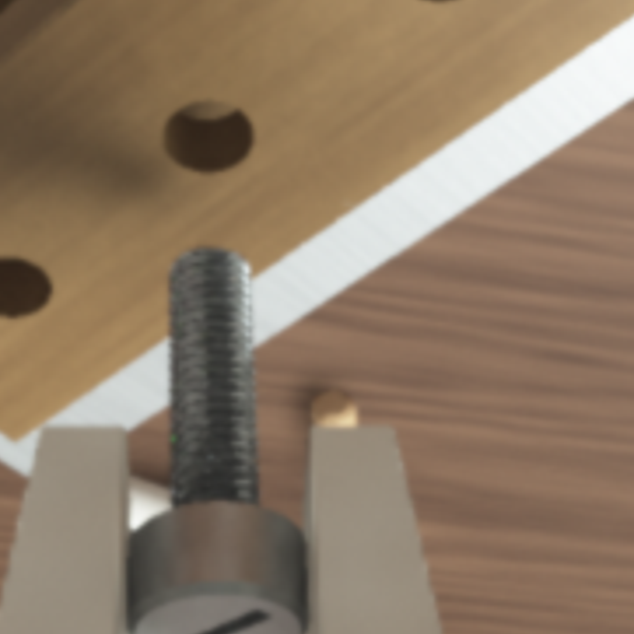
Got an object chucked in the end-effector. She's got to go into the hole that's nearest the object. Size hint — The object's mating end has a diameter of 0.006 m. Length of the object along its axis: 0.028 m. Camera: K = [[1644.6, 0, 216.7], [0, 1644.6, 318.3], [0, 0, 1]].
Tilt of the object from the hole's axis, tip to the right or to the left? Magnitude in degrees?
0 degrees
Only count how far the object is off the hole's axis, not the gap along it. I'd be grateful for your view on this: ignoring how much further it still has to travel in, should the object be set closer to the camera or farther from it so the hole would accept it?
closer
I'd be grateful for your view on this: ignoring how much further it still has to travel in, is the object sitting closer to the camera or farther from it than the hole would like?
farther
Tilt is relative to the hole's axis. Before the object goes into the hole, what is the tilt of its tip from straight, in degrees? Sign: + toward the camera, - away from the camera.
+8°
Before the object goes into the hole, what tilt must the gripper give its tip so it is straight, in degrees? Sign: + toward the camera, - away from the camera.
-8°
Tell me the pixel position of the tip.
(209, 270)
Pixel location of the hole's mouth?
(208, 137)
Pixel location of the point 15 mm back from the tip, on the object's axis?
(213, 447)
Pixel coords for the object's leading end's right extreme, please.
(250, 268)
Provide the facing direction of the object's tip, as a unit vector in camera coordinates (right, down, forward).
[-0.02, -0.80, 0.60]
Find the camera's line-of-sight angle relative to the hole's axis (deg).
39 degrees
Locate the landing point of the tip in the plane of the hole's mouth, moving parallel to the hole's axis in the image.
(207, 199)
